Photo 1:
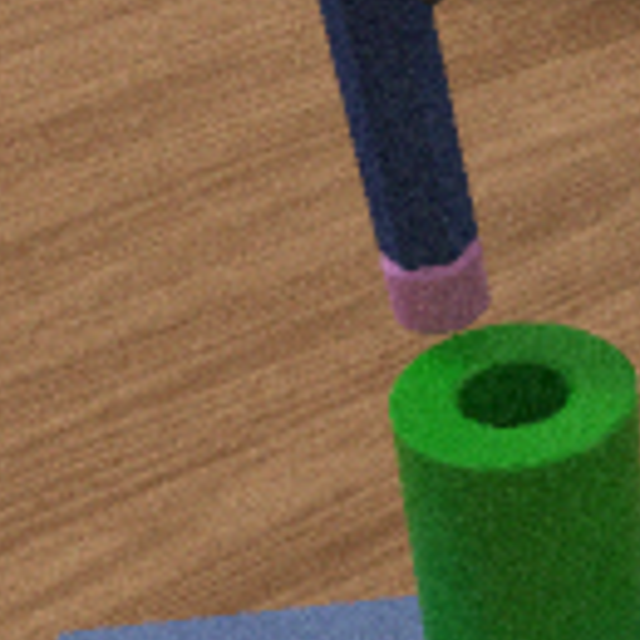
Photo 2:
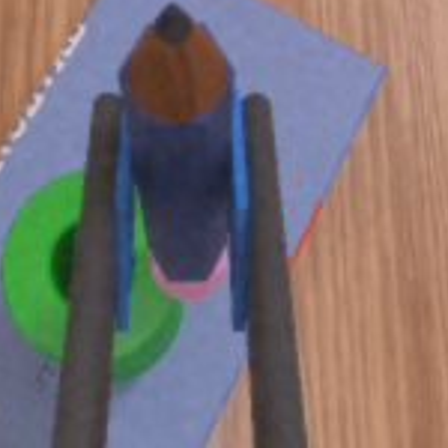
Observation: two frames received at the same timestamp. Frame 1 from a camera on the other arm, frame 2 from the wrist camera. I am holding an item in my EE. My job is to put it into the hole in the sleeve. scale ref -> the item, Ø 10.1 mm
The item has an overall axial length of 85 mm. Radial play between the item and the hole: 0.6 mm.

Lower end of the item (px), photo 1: (443, 310)
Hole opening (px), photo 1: (513, 389)
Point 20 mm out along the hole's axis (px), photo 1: (493, 214)
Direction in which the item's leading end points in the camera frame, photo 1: [0.12, 0.77, 0.62]
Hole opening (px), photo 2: (91, 263)
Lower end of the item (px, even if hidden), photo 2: (188, 260)
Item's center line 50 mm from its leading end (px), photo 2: (181, 147)
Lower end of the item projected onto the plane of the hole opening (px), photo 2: (188, 263)
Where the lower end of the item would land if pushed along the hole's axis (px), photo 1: (446, 332)
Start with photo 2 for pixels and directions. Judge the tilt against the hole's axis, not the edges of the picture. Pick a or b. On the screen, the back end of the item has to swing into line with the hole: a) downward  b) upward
a
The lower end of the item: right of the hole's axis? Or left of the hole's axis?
Right
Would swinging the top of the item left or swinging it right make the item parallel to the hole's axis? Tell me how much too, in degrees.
Right, 0.9°
